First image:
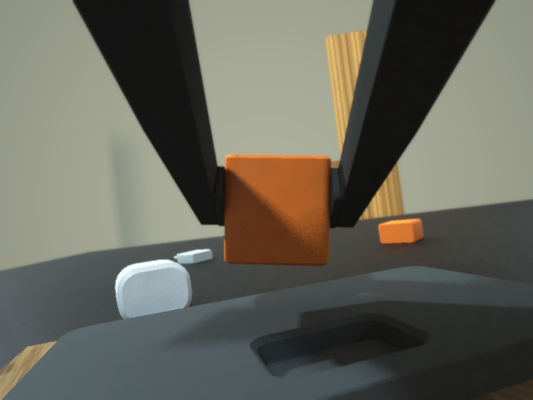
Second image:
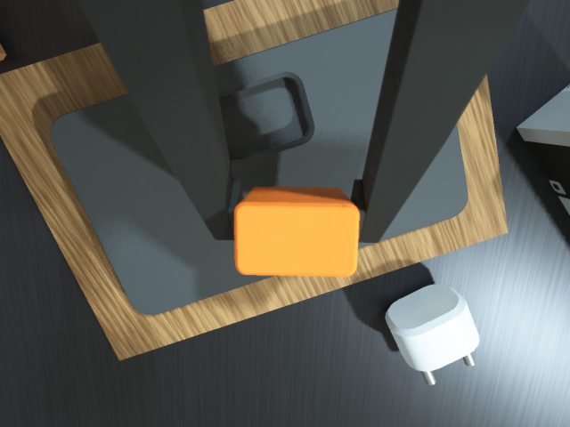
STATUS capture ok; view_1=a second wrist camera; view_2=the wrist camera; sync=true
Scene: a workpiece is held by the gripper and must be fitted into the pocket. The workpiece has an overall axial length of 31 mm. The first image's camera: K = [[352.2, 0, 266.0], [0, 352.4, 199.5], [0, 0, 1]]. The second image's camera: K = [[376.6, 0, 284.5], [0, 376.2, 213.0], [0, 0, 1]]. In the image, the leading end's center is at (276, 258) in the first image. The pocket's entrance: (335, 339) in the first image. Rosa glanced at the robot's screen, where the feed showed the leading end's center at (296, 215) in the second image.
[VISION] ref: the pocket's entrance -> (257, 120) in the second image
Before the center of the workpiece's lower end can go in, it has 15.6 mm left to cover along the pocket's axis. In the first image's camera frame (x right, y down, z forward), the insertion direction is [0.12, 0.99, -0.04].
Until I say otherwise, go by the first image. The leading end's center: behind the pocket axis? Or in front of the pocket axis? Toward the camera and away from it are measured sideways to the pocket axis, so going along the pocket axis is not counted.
behind

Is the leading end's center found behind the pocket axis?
yes

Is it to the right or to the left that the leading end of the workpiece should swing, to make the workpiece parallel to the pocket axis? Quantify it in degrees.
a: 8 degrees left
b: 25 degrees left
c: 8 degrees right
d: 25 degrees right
c

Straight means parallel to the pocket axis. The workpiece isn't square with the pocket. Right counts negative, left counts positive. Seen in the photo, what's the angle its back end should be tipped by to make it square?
8°

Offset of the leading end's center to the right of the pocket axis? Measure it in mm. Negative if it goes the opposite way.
-12.8

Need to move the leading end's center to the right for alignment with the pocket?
yes

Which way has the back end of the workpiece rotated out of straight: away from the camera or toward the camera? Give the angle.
Toward the camera, 4°

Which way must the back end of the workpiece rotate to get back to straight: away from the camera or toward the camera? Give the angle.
Away from the camera, 4°

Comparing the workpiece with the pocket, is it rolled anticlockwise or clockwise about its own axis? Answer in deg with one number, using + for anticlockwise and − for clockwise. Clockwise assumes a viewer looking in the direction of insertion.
-18

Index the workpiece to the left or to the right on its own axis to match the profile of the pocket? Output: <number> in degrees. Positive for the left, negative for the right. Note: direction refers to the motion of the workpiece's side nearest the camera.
-18
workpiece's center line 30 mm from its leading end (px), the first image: (277, 161)
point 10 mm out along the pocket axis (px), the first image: (330, 294)
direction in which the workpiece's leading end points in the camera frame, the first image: [-0.01, 1.00, 0.05]
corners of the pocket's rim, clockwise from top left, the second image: (198, 103), (295, 72), (313, 136), (221, 166)
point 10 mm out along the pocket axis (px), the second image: (258, 121)
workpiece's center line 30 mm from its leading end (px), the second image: (296, 239)
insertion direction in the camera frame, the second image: [-0.10, -0.27, 0.96]
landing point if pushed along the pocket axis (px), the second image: (290, 203)
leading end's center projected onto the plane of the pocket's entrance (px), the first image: (282, 309)

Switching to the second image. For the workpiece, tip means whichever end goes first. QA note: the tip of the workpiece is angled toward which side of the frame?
Right
